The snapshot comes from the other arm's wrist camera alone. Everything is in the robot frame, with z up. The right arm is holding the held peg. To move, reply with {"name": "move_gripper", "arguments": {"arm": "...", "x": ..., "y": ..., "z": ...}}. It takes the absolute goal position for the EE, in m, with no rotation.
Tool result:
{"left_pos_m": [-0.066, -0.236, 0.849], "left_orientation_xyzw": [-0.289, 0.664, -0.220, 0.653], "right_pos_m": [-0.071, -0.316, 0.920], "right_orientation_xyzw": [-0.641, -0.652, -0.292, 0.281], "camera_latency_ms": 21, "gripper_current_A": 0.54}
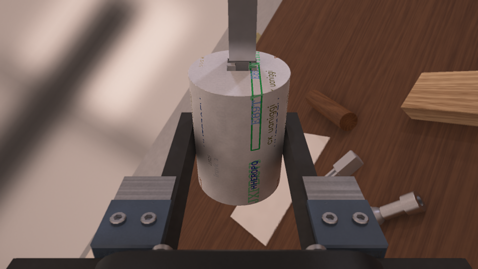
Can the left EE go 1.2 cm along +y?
{"name": "move_gripper", "arguments": {"arm": "left", "x": -0.066, "y": -0.224, "z": 0.849}}
